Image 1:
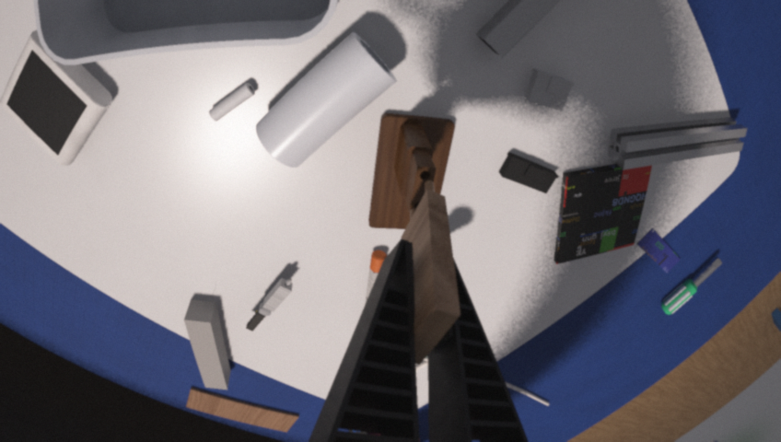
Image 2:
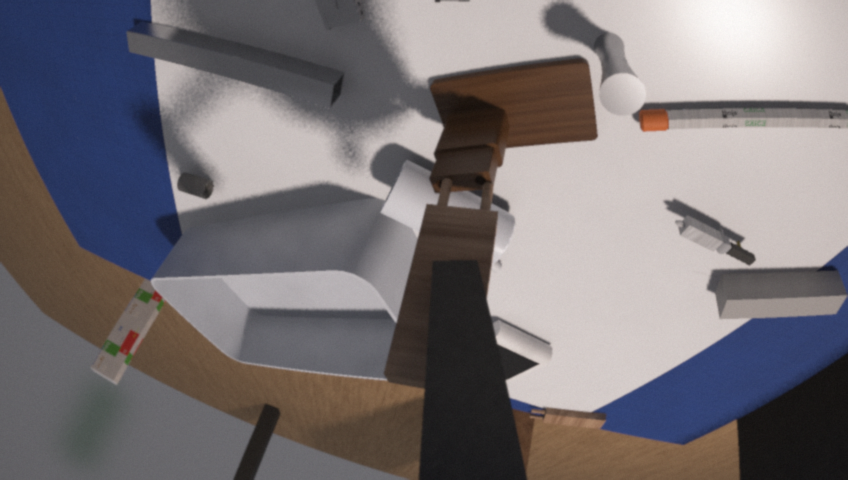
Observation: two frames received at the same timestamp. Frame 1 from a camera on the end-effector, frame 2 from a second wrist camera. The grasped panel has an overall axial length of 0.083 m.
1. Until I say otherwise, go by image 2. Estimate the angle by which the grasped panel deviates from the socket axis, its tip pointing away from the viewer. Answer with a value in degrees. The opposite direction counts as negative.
-7.4
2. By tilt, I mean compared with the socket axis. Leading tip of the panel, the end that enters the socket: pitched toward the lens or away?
Toward the lens
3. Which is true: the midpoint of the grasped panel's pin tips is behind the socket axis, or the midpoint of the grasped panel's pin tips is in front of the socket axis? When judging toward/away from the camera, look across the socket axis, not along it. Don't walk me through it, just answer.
in front
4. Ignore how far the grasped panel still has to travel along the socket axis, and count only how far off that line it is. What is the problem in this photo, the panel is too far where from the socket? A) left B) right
B
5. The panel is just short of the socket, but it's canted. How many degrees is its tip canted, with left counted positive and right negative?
+3.6°
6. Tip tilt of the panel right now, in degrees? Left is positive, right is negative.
+3.6°
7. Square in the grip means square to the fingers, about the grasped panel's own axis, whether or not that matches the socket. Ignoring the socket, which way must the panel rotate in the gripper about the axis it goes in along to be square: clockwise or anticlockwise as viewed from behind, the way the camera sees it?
clockwise
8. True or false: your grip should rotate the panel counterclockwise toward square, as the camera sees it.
False
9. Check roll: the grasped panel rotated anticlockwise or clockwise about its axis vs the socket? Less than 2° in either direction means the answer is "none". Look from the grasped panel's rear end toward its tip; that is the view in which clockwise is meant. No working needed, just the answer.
clockwise
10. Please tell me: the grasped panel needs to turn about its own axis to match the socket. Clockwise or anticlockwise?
anticlockwise
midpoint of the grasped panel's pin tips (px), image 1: (421, 197)
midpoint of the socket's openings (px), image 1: (422, 191)
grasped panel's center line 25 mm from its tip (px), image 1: (422, 228)
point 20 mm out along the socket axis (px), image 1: (429, 215)
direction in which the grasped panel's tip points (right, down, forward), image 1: [0.04, -0.57, 0.82]
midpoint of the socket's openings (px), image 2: (460, 182)
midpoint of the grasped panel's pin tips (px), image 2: (468, 182)
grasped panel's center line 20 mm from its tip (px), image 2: (460, 222)
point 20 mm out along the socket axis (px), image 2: (451, 216)
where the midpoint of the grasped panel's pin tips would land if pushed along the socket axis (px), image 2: (468, 181)
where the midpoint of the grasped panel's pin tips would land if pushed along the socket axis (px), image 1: (421, 197)
